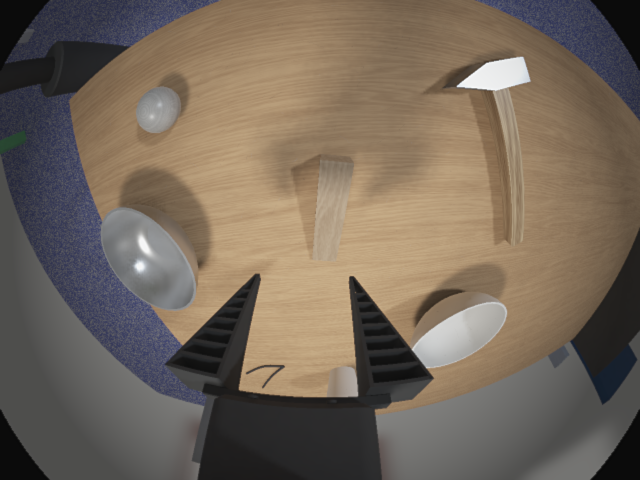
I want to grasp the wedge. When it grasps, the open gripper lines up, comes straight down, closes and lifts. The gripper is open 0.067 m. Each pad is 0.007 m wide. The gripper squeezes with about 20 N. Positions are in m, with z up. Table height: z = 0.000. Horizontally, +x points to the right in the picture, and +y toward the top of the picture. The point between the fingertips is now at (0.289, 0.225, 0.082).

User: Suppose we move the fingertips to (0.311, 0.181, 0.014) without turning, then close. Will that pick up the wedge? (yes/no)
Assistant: no
